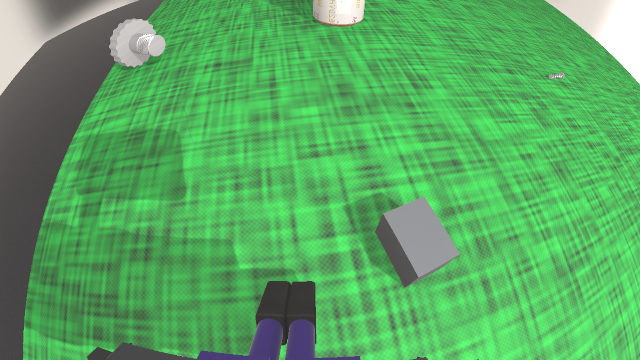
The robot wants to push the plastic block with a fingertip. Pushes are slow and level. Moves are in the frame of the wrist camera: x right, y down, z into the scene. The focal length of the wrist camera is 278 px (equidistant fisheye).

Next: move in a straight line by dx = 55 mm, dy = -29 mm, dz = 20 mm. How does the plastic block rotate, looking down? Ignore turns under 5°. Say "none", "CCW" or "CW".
CW

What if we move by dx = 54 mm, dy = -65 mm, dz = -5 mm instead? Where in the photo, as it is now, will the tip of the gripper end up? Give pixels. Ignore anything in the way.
(432, 131)
